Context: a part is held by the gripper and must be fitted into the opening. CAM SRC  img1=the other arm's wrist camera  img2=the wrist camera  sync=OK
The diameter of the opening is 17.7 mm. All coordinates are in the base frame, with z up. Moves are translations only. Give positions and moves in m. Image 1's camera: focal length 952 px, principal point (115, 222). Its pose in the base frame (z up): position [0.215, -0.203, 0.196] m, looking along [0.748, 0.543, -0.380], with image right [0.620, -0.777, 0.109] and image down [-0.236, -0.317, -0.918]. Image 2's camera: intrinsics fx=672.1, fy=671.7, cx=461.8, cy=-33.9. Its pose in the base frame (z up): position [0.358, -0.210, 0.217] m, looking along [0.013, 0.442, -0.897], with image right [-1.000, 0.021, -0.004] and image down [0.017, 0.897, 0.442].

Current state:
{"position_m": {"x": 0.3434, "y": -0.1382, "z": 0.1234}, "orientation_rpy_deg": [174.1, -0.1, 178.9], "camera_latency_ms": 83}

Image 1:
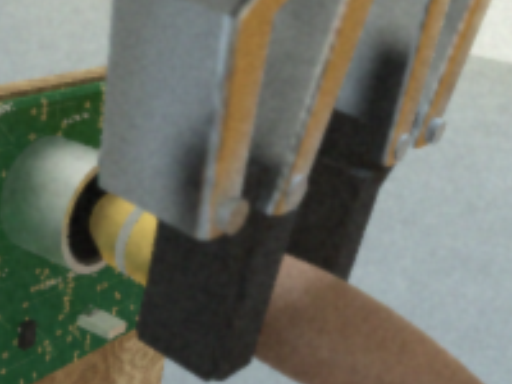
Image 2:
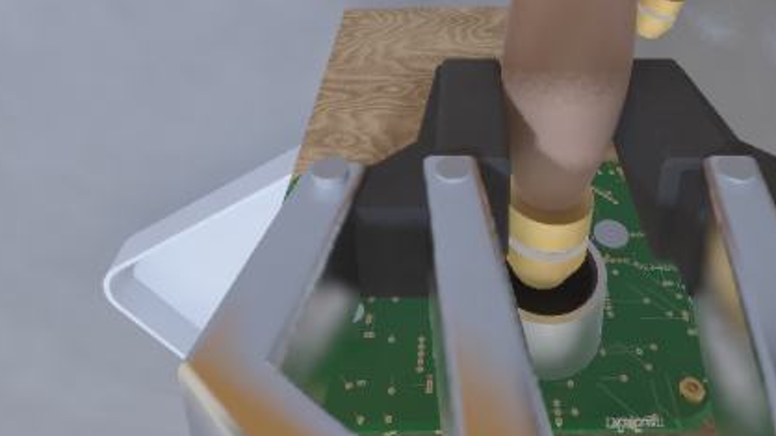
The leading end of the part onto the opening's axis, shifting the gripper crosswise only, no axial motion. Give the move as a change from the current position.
{"x": -0.0010, "y": 0.0000, "z": -0.0002}
